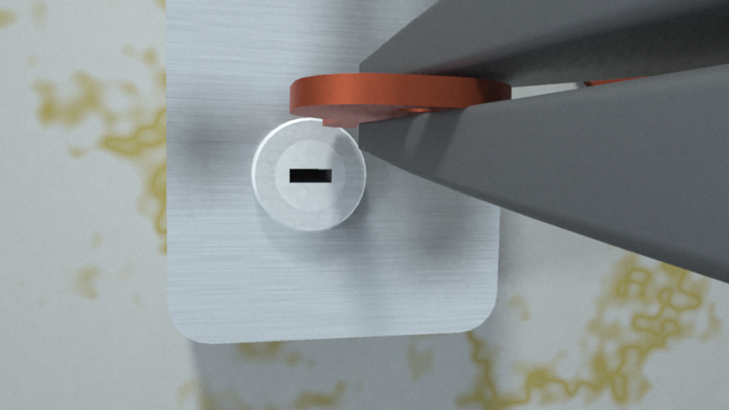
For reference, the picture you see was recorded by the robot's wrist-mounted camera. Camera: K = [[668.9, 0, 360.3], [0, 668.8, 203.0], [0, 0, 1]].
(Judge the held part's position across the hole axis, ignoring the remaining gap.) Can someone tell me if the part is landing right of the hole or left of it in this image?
It's landing right of it.
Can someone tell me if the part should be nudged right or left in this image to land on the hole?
It should be nudged left.
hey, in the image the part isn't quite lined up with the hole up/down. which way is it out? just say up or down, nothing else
up
